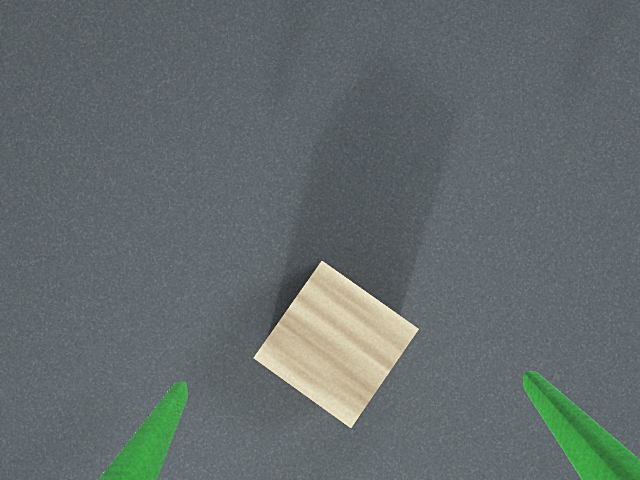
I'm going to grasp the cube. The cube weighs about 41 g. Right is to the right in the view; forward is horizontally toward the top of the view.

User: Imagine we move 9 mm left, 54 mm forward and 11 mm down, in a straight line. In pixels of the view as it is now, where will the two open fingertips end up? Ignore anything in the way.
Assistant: (172, 225) and (478, 216)

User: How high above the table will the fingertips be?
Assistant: 40 mm

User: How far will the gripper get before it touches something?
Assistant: All the way
